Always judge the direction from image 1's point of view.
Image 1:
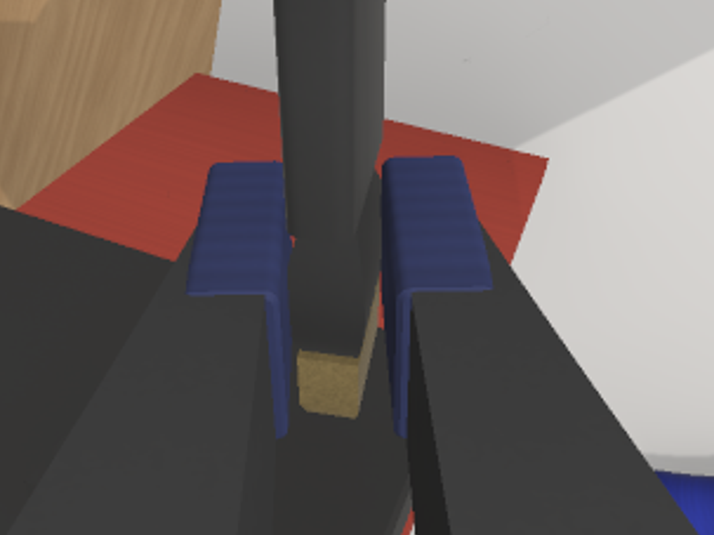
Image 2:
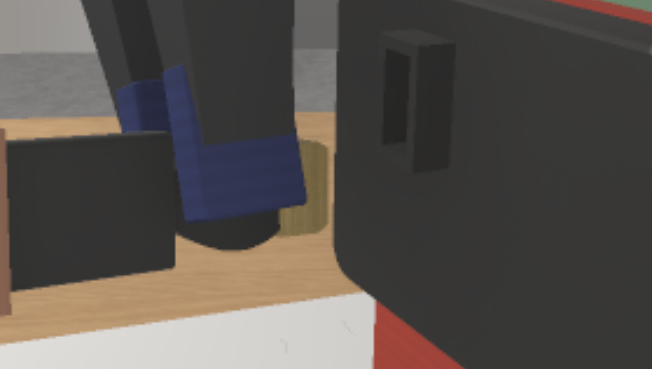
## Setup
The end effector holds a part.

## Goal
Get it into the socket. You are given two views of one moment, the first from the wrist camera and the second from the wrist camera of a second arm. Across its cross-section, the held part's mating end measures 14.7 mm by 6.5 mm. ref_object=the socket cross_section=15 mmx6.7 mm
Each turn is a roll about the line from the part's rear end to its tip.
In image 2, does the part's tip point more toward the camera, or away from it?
away
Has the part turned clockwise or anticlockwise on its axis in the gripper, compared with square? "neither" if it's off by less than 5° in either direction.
clockwise
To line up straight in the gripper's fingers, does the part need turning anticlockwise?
yes
